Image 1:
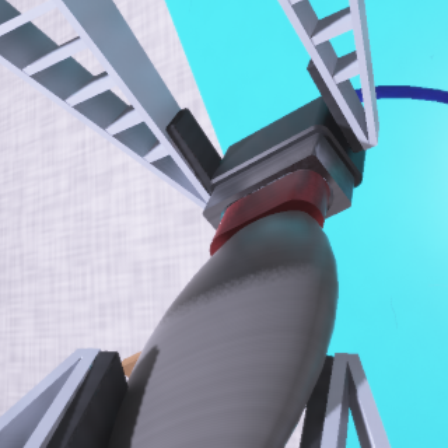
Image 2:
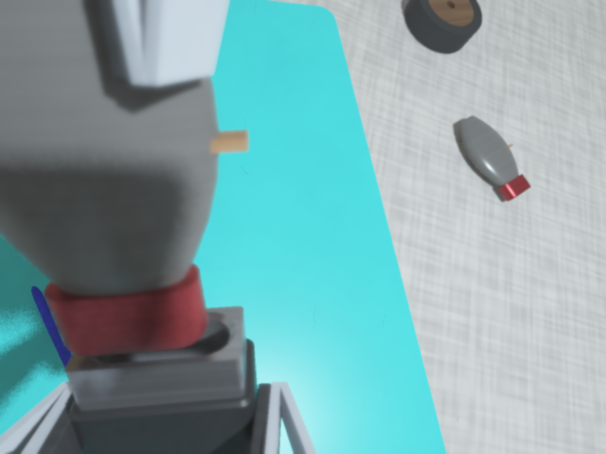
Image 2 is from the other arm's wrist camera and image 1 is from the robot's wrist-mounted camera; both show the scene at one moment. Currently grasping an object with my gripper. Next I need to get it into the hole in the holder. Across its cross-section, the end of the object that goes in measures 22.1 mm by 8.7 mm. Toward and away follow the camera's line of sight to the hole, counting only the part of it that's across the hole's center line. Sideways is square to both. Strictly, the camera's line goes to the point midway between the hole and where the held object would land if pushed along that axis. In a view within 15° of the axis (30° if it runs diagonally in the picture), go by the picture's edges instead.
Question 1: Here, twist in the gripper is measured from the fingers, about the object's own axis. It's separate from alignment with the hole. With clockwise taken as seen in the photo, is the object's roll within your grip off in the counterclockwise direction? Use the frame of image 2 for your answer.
Yes

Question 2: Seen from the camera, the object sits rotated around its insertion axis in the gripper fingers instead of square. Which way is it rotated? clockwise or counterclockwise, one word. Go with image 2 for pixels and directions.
counterclockwise

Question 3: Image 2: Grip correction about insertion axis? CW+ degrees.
+30°

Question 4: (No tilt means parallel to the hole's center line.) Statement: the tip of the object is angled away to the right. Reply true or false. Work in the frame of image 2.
true

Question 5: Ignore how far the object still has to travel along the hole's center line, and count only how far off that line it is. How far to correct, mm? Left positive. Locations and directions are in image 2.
-3.4 mm

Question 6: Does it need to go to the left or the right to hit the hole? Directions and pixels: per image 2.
right

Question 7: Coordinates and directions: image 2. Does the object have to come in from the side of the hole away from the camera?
No

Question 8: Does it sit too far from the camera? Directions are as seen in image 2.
No.
